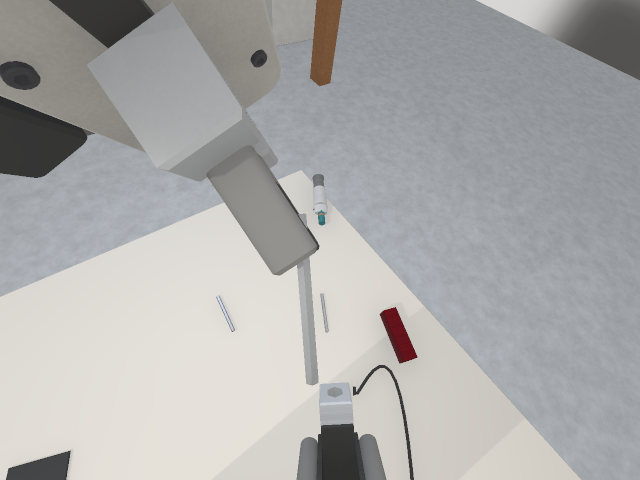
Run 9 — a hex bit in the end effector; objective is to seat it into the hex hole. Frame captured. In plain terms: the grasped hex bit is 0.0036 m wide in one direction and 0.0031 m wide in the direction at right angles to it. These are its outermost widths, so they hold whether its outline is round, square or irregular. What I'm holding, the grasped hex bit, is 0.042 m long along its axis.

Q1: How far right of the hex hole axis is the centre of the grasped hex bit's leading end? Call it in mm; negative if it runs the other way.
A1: -5
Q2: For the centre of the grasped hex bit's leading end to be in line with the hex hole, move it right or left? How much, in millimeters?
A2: 5 mm right
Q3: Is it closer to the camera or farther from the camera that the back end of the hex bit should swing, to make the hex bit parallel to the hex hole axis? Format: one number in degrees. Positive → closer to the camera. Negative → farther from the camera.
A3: 0.0
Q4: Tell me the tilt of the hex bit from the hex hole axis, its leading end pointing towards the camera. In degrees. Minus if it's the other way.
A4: 0.0
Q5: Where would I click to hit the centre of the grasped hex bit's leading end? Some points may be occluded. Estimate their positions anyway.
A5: (312, 381)
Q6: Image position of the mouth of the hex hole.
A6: (334, 392)
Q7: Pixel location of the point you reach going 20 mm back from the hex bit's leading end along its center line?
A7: (306, 303)
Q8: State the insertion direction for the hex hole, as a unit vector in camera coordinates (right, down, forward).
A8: [0.07, 0.99, 0.07]
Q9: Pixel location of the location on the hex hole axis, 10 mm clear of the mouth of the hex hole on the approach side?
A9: (332, 353)
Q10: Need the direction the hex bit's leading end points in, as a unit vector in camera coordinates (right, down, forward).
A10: [0.07, 0.99, 0.07]
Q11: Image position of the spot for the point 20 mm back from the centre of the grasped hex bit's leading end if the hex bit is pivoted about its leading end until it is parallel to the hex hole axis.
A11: (306, 303)
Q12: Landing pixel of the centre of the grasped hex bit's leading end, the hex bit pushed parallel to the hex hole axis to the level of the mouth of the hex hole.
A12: (313, 393)
